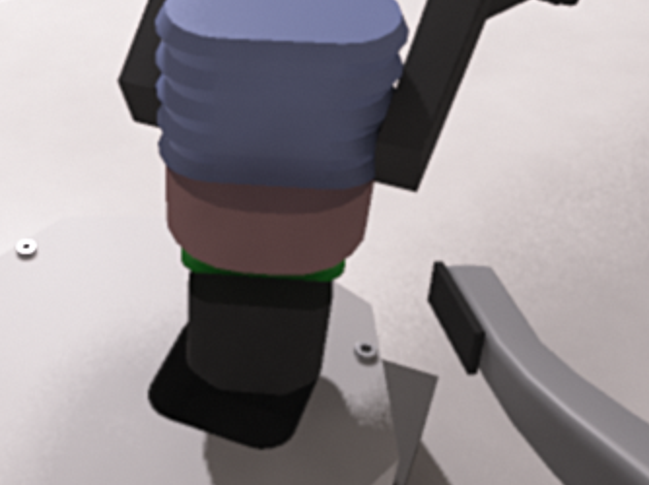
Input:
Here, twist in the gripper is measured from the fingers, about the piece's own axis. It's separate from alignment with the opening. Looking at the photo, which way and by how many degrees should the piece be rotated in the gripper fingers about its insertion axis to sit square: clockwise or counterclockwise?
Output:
clockwise, 17°

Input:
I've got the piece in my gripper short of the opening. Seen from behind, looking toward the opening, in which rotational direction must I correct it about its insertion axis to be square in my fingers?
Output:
Clockwise

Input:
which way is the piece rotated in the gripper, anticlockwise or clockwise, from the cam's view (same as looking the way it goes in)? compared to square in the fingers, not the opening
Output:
anticlockwise

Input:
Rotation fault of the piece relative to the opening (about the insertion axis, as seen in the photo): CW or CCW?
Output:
CCW

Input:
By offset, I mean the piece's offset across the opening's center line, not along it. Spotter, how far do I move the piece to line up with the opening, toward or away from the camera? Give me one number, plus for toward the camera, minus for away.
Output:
+2.0 mm

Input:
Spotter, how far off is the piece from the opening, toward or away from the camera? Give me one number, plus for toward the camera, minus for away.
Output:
-2.0 mm

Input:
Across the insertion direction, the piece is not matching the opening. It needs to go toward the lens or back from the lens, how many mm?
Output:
Toward the lens, 2.0 mm.

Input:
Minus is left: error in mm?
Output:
3.6 mm

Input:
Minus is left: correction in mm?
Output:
-3.6 mm
